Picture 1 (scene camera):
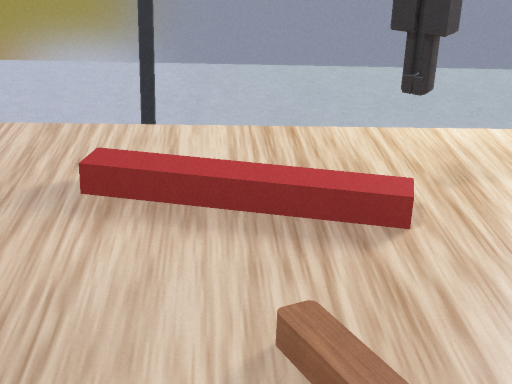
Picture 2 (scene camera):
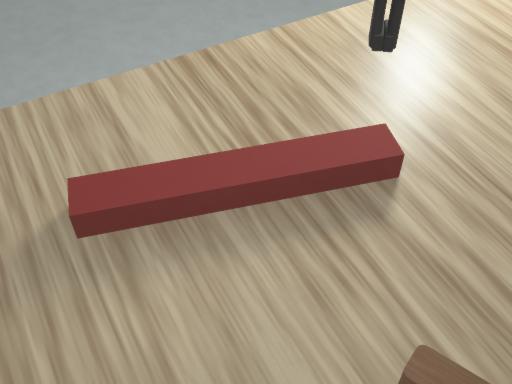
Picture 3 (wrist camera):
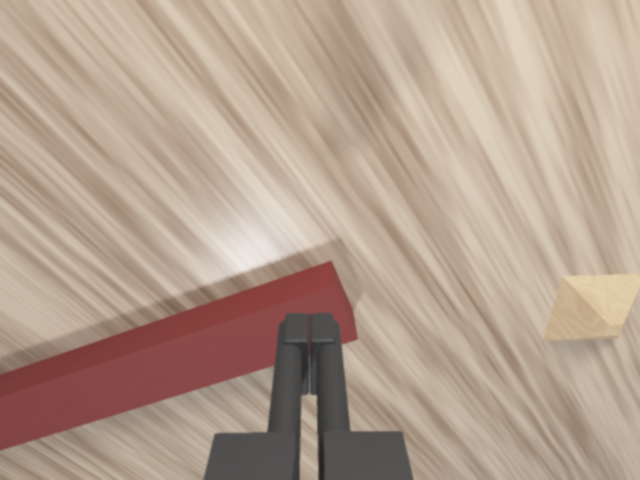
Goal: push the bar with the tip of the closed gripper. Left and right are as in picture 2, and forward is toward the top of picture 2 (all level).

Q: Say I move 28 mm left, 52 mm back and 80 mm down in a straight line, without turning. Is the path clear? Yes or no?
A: No
